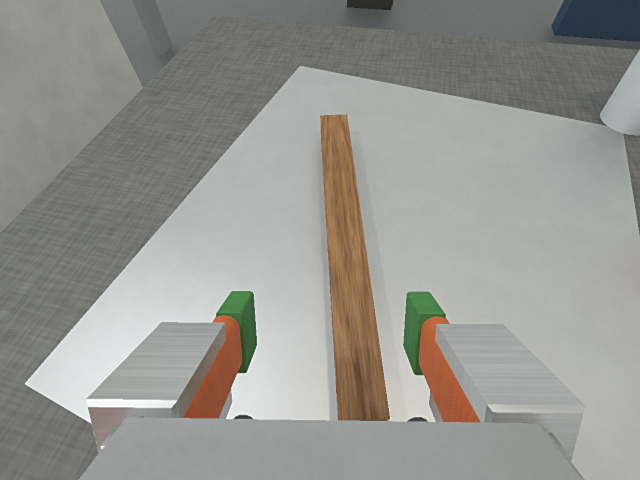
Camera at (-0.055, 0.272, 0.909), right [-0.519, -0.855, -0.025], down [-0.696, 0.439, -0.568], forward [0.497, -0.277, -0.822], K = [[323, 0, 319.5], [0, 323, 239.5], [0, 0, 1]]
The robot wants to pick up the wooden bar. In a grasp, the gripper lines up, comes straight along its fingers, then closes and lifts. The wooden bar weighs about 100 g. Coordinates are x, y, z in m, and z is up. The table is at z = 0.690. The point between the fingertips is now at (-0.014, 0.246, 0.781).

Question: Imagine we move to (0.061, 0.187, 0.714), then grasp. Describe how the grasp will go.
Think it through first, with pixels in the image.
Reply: Open fingertips: (303, 230) and (385, 230)
Their height above the table: 0.024 m
Way in: clear.
The fingers overlap it by 0.013 m from their tips.
Width at the pads: 0.027 m
Once gripped, the pads press on it head-on.
Weight: about 100 g
Center of mass: (343, 229)
The pads can hold that.
Answer: It's held firmly, and lifts cleanly.
